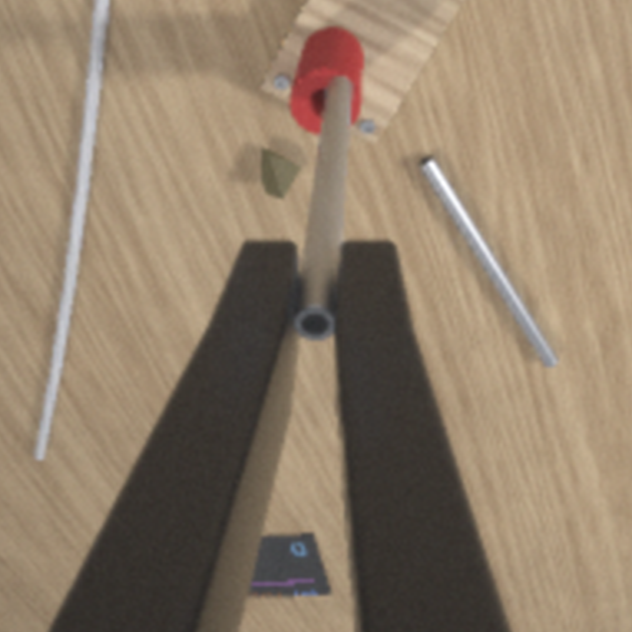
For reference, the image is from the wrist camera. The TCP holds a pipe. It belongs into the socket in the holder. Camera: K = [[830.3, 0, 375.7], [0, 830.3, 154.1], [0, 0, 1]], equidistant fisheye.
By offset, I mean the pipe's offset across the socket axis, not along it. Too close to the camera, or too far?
Too close.
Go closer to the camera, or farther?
Farther.
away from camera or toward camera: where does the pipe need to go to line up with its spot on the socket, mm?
away from camera, 5.3 mm
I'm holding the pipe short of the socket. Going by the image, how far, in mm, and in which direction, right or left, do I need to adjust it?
3.4 mm, left
